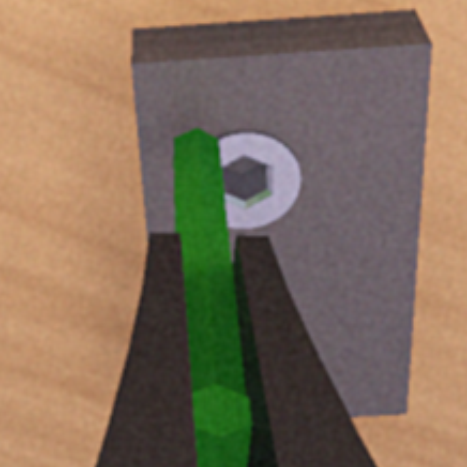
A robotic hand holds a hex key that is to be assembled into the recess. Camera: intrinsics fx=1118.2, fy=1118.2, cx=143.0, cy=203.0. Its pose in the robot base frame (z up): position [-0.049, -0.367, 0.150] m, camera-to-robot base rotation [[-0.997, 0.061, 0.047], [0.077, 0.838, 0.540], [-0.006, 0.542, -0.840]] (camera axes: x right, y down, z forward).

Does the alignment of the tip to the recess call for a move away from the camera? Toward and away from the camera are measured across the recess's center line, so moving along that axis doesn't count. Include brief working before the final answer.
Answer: Tip at x=195, y=148, recess at x=244, y=182
Gap along the axis ≈ 2.4 mm
Pushed straight in, it lands at x=195, y=139
Its miss has a component of 47.7 px toward the camera
Scale that way ≈ 6.03 px/mm
Offset = 47.7 / 6.03 = 7.9 mm
Answer: Yes

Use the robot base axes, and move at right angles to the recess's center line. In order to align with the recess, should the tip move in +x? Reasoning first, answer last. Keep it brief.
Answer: Move right ≈ 6.4 mm, along [-1.00, -0.05, 0.00]
Move away from the camera ≈ 7.9 mm, along [-0.05, 1.00, 0.00]
x: 6.4 × -1.0 + 7.9 × -0.05 = -6.8 mm
Answer: No

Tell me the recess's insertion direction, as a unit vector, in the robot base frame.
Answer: [0.00, 0.00, -1.00]

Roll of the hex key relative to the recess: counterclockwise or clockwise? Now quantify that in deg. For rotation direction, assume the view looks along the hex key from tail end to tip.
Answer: 6 degrees clockwise

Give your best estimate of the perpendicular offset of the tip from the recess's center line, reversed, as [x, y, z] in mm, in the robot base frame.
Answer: [-6.8, 7.6, 0.0]
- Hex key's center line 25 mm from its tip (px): x=202, y=252
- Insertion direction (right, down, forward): [0.01, -0.54, 0.84]
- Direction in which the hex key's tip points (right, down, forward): [0.01, -0.54, 0.84]
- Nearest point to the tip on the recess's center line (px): x=245, y=191
